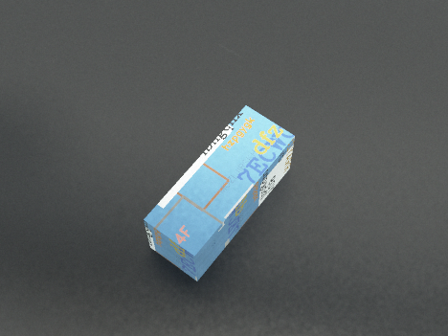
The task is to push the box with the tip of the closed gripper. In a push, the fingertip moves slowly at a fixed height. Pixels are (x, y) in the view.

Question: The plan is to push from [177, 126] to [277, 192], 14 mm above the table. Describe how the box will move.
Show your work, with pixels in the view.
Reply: In the view, it goes mostly right.
The center of mass is at [221, 192].
The push's line passes above the center of mass.
Pushing right, above the center of mass, turns it clockwise.
Answer: It slides, and turns clockwise by about 65° (seen from above).
